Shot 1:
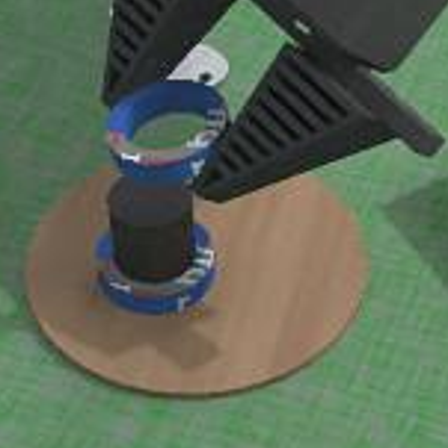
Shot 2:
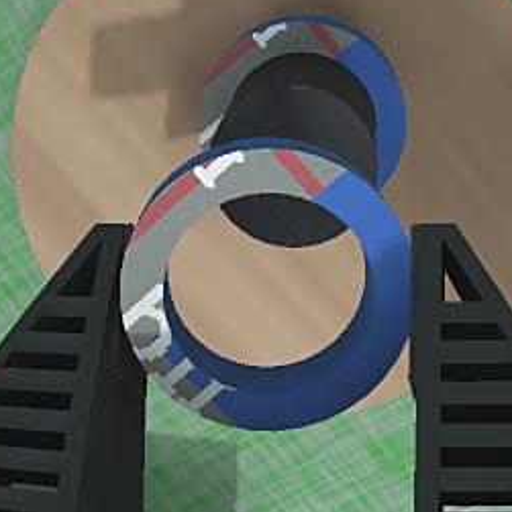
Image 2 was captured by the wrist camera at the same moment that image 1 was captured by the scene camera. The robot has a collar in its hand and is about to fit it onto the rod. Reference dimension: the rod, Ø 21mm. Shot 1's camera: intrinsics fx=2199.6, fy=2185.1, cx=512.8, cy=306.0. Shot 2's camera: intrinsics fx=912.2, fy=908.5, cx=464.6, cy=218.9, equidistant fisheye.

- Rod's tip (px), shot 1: (149, 197)
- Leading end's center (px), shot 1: (172, 142)
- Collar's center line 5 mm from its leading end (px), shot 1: (168, 127)
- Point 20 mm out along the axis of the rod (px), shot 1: (144, 140)
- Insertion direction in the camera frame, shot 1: [-0.06, 0.66, 0.75]
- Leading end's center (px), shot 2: (267, 275)
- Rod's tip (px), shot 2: (292, 168)
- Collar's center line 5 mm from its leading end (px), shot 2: (268, 290)
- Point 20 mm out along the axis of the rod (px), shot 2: (280, 228)
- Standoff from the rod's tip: 0.017 m
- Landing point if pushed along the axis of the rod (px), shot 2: (278, 219)
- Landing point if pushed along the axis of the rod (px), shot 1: (176, 190)
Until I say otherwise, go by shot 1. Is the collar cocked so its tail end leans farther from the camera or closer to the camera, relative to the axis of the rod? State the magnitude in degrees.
2° farther
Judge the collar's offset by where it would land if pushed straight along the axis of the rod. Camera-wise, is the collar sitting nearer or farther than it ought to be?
farther
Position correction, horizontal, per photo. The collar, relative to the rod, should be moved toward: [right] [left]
Left
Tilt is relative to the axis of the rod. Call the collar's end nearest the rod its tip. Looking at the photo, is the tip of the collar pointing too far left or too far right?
It's pointing too far right.
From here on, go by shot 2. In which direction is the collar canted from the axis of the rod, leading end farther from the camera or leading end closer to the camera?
Farther
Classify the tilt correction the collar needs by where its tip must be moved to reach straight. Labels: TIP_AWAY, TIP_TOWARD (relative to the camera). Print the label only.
TIP_TOWARD
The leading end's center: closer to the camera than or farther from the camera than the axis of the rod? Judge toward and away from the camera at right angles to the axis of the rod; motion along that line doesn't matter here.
Farther
